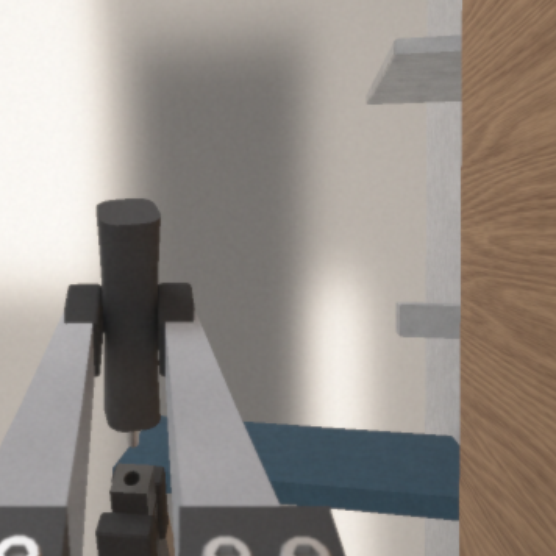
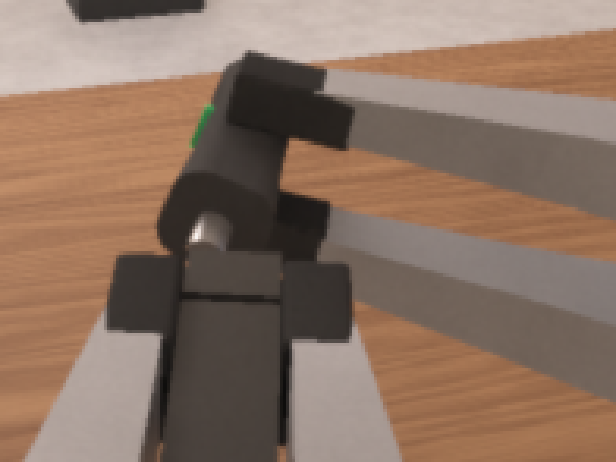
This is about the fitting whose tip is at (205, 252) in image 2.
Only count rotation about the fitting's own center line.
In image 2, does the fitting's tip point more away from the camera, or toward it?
Toward
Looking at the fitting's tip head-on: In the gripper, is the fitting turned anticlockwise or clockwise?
Clockwise
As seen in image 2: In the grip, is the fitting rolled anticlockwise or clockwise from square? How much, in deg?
Clockwise, 10.8°
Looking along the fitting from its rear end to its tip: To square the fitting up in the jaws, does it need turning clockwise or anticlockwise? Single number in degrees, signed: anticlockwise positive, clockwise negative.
-10.8
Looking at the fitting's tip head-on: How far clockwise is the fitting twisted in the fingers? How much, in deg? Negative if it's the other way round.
10.8
